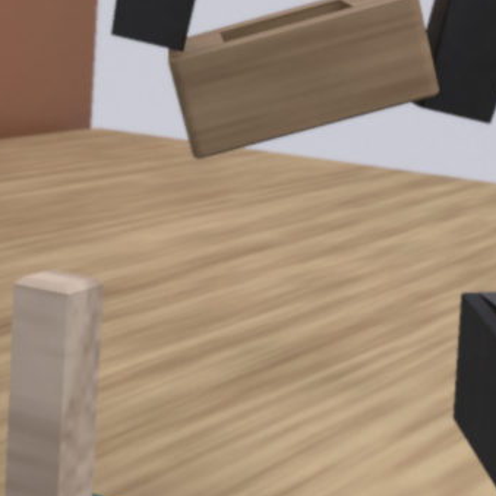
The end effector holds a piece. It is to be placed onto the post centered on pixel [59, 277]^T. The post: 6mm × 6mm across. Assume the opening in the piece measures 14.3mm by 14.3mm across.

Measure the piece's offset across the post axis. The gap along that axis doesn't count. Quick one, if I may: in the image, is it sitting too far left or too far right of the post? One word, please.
right
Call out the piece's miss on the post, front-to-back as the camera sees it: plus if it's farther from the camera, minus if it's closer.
+37.8 mm
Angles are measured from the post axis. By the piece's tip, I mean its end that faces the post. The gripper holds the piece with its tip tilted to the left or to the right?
The tip is tilted to the right.
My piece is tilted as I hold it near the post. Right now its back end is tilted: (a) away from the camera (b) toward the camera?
b
